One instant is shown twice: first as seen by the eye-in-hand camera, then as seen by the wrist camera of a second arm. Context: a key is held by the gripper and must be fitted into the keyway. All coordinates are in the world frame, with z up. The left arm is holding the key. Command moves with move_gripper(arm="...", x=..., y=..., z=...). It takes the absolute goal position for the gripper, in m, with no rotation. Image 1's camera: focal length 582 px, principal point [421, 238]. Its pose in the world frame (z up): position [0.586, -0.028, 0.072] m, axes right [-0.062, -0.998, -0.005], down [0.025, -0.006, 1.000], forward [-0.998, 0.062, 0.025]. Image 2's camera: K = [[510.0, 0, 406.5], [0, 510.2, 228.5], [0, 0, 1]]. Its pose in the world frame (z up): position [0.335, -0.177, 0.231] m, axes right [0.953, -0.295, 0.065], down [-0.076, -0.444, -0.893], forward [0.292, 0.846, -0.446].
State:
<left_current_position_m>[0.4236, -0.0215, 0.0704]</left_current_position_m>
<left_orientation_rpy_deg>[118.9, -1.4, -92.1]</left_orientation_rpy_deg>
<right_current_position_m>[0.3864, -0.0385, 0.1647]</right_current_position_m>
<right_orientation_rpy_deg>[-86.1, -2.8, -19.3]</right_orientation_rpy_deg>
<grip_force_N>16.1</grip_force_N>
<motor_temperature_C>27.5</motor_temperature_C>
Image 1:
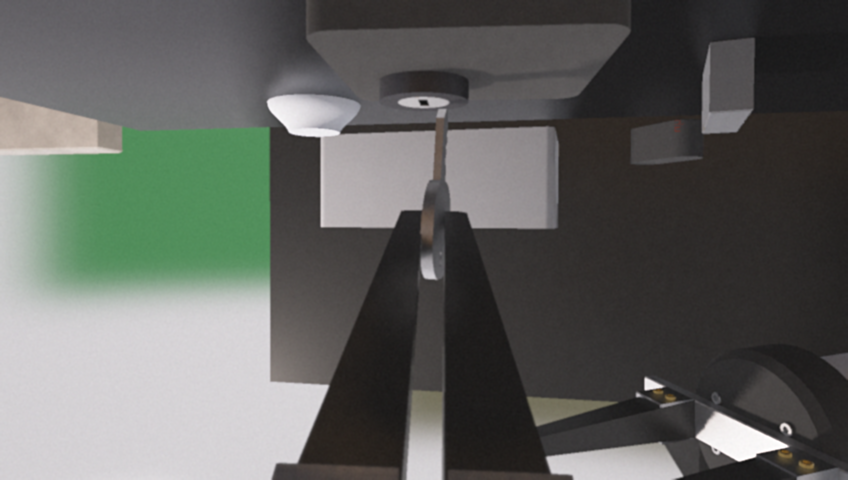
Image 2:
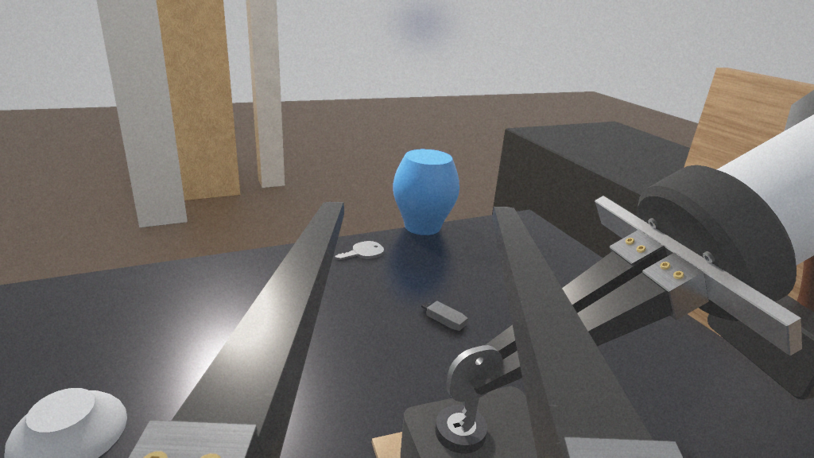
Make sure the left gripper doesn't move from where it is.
move_gripper(arm="left", x=0.4236, y=-0.0215, z=0.0704)
